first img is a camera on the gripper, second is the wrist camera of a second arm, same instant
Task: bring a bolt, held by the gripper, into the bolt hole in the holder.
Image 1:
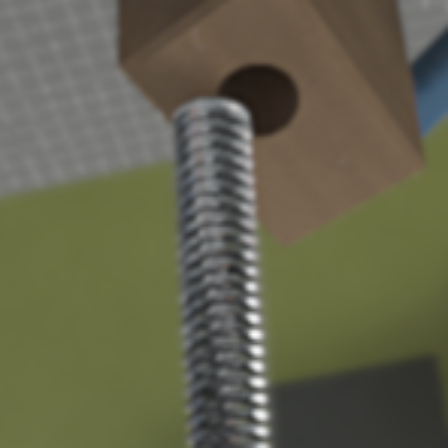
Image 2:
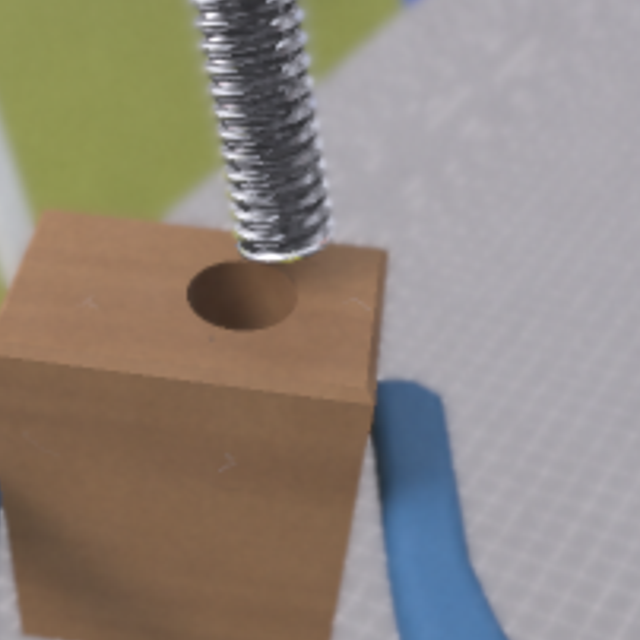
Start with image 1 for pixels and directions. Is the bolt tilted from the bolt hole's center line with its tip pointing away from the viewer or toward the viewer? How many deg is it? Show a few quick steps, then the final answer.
Tip at (210, 120)
30 mm back along its center line: (226, 406)
If it were straight, that would be at (220, 354)
The difference has a component of 63.5 px away from the viewer
At about 7.25 px/mm, that's 63.5 / 7.25 = 8.8 mm
Its rear end leans asin(8.8 / 30) = 17° that way, so its tip points toward the viewer
Final answer: 17° toward
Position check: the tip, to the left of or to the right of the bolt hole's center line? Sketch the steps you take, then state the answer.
Tip at (210, 120), bolt hole at (257, 101)
Gap along the axis ≈ 2.5 mm
Pushed straight in, it lands at (209, 103)
Its miss has a component of 47.6 px to the left
Scale that way ≈ 9.99 px/mm
Offset = 47.6 / 9.99 = 4.8 mm
Final answer: Left
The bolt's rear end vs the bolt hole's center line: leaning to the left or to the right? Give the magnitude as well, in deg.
0°
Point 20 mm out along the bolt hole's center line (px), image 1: (267, 248)
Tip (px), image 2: (286, 242)
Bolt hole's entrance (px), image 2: (241, 294)
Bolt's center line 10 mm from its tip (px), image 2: (265, 119)
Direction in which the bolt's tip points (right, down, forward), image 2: [0.20, 0.80, 0.57]
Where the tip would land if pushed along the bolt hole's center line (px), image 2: (283, 268)
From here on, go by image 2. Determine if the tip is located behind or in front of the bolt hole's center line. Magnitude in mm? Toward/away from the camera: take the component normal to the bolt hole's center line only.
3.6 mm behind
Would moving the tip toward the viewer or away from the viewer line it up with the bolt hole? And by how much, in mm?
3.6 mm toward
